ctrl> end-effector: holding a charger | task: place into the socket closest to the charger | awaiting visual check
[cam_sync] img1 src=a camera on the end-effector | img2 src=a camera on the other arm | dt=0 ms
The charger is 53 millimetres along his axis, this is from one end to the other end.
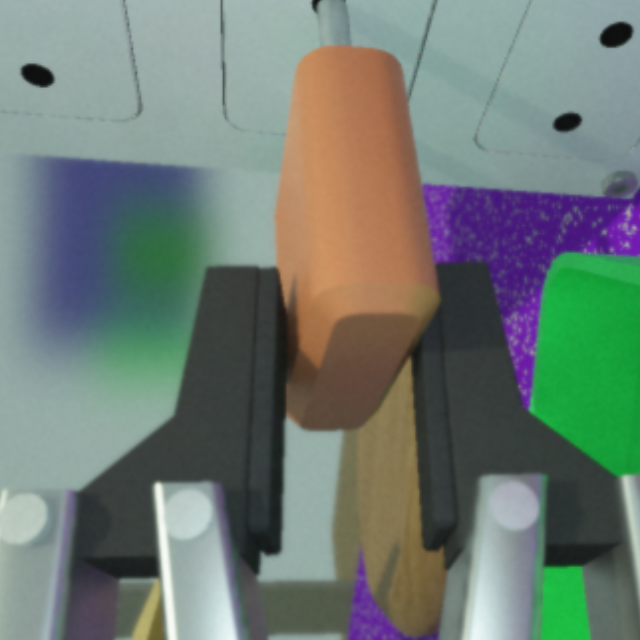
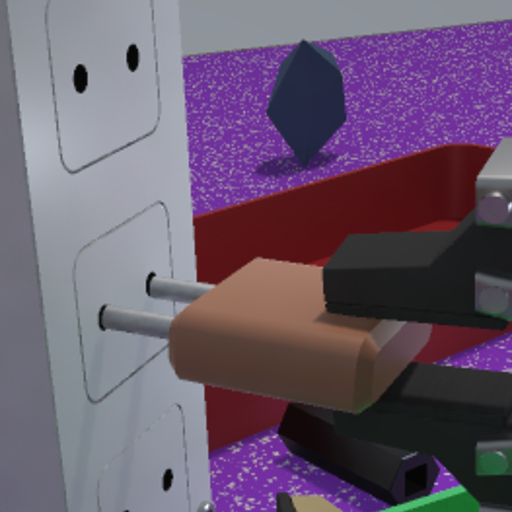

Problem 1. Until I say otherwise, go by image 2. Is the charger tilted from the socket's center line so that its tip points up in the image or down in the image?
Up

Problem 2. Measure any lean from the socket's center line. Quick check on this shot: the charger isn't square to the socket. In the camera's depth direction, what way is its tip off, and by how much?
Toward the camera, 2°

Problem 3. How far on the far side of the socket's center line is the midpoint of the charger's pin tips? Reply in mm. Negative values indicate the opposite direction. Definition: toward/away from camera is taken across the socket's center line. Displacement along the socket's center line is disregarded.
0

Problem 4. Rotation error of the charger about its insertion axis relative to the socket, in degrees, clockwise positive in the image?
+2

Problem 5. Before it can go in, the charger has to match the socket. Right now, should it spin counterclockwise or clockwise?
counterclockwise

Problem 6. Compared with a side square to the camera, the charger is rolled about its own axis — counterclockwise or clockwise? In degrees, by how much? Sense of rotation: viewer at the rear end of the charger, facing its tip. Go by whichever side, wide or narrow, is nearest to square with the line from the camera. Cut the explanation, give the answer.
Counterclockwise, 22°

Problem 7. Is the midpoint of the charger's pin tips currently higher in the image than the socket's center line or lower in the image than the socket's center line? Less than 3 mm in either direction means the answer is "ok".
ok

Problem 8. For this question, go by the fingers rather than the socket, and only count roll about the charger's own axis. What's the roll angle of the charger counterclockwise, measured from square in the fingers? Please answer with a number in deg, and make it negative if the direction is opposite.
-10
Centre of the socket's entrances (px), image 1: (322,55)
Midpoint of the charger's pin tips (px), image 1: (322,58)
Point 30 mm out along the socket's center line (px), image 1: (322,217)
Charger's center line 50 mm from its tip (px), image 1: (350,357)
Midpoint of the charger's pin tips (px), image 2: (129,301)
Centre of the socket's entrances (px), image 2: (128,300)
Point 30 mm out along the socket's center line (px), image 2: (276,314)
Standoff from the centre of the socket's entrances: 0 mm
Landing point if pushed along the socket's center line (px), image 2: (128,300)
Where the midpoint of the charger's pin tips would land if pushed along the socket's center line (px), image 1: (322,56)
